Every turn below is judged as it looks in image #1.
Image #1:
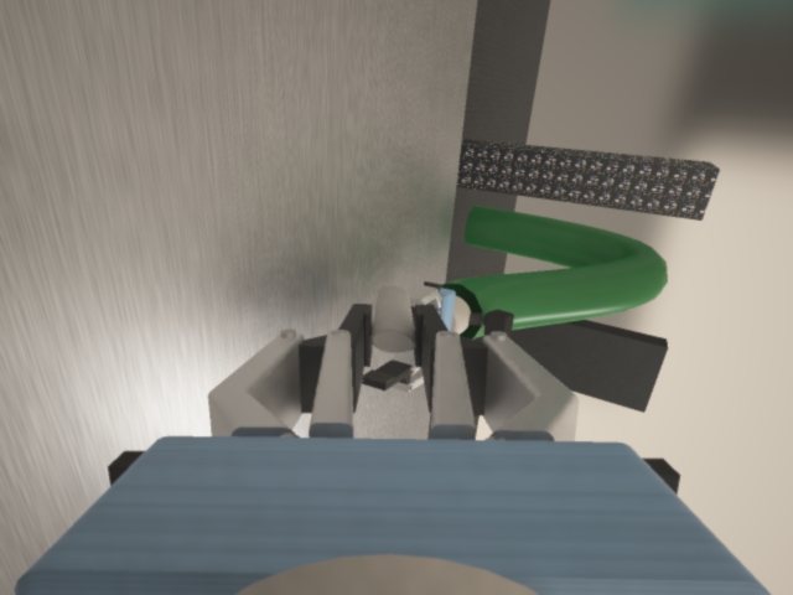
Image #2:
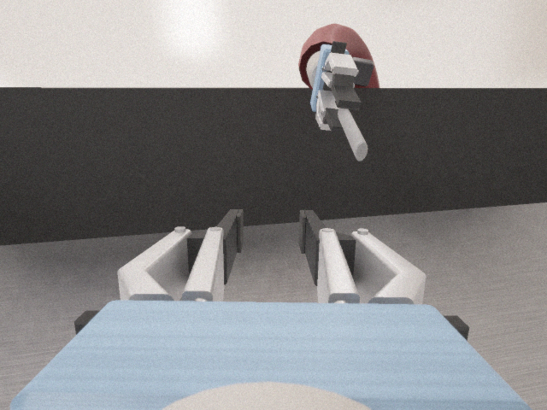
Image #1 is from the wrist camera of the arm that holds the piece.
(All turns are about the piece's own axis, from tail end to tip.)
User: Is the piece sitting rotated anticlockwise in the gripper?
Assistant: no
